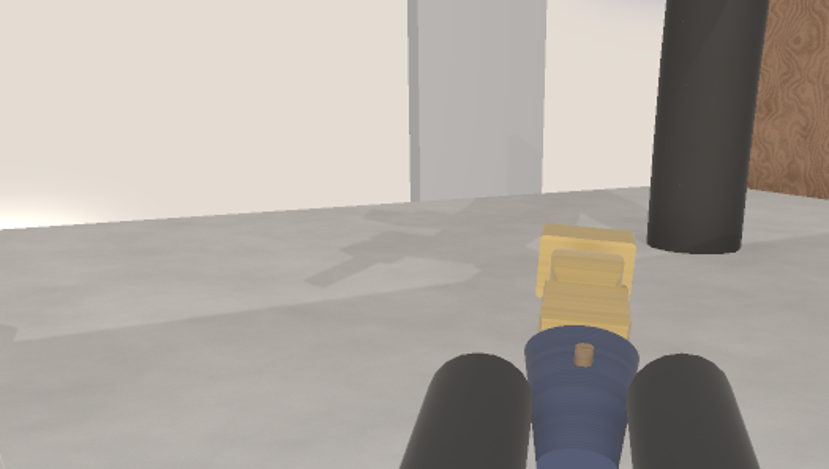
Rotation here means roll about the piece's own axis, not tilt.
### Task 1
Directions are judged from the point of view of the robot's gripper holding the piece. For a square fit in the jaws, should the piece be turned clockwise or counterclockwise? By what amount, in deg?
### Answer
Counterclockwise, 5°
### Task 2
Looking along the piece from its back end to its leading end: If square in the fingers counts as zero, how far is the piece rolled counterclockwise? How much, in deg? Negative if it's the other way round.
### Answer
-5
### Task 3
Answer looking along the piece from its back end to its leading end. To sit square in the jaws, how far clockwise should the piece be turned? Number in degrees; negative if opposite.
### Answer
-5
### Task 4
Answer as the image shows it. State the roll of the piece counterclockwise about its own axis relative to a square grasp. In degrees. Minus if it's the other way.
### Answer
-5
